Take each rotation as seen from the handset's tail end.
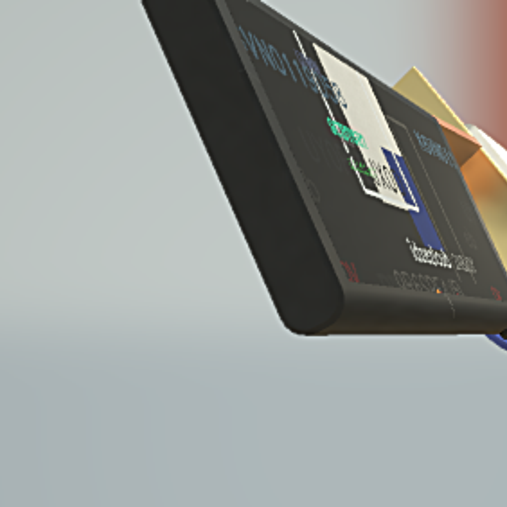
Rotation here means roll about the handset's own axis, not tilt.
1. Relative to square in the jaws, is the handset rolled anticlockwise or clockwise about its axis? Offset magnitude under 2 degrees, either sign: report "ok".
Anticlockwise
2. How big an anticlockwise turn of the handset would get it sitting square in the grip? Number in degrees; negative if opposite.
-15
